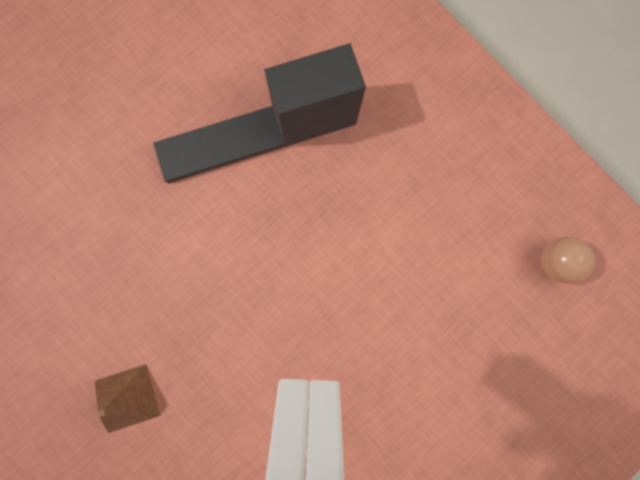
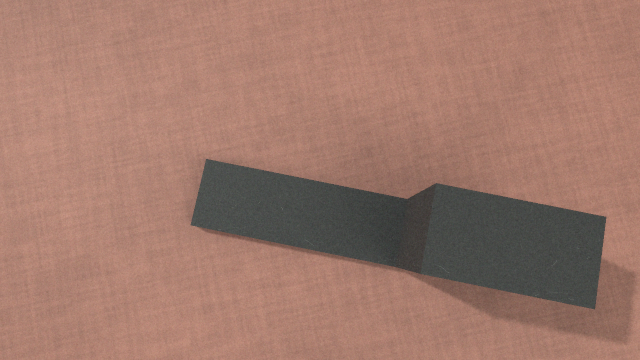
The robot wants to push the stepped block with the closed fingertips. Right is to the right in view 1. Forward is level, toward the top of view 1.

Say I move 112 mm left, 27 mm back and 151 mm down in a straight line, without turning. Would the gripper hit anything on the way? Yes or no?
Yes
